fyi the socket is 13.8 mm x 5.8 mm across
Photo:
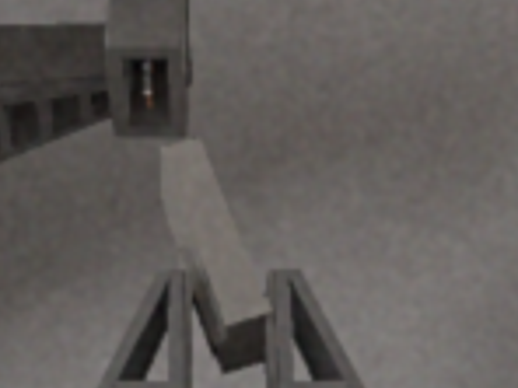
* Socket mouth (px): (147, 94)
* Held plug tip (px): (179, 170)
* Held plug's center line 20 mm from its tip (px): (232, 307)
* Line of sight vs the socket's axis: 49.1°
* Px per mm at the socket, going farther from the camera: 5.1
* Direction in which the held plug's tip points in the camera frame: [-0.33, -0.84, 0.42]
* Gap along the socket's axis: 12.9 mm
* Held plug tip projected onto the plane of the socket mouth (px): (181, 91)
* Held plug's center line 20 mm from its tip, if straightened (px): (176, 307)
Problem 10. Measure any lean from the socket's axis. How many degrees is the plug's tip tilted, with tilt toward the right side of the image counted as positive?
-19.3°
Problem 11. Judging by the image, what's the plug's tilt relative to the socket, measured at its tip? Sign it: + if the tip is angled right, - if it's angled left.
-19.3°
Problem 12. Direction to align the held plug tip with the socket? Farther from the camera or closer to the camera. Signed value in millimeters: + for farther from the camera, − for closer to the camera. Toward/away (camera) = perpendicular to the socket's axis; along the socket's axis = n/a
0.8
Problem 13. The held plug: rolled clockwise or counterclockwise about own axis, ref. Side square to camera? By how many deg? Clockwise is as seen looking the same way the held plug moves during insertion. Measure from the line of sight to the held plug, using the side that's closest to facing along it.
Clockwise, 10.7°
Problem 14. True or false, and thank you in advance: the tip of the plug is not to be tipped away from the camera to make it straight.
False
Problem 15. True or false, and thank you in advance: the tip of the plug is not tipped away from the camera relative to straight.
True
